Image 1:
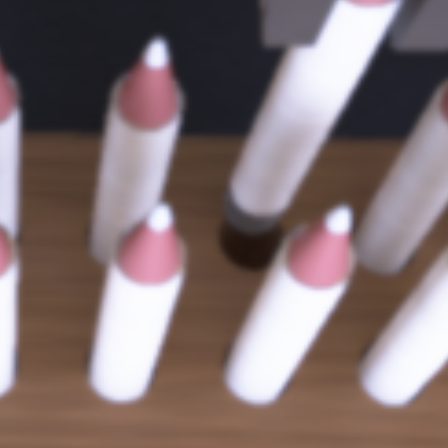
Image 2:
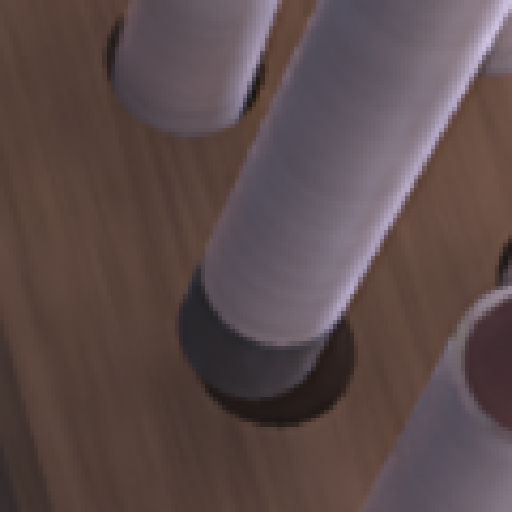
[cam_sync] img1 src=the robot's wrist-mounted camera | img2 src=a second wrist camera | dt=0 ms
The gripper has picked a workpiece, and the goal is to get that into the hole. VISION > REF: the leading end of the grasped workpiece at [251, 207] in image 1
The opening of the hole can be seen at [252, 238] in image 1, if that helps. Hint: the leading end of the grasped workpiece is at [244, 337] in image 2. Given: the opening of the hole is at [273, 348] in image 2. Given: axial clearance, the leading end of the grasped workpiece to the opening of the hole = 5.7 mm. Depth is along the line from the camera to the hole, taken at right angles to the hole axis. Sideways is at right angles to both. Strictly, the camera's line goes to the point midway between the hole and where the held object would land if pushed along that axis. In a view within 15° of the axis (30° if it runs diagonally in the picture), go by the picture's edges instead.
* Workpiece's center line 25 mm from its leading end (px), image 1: [279, 149]
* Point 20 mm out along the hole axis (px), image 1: [272, 190]
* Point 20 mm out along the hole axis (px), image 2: [325, 224]
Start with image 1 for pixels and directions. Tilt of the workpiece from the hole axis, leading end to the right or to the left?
Left
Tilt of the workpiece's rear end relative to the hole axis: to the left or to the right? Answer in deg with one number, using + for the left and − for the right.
-2
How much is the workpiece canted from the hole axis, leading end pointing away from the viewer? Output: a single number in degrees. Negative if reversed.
3
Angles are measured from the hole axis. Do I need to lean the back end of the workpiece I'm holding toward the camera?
No.
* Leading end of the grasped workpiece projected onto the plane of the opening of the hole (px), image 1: [246, 220]
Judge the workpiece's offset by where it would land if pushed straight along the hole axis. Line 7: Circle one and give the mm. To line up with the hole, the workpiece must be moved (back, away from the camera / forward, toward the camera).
Forward, toward the camera, 2.4 mm
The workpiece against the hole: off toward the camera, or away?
away
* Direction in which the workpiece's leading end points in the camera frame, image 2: [-0.11, 0.44, 0.89]
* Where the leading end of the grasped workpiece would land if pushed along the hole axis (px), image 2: [231, 370]
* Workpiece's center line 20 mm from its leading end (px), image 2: [312, 202]
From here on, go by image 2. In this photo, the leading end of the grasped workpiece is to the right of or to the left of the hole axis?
Left
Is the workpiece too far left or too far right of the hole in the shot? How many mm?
Left, 1.9 mm
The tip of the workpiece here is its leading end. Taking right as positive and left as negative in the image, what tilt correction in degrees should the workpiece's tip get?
2°
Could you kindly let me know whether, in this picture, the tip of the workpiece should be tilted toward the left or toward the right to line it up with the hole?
The tip should be tilted toward the right.
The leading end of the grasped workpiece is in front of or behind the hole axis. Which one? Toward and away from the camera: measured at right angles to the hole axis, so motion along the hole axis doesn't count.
In front
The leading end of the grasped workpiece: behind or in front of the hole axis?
In front
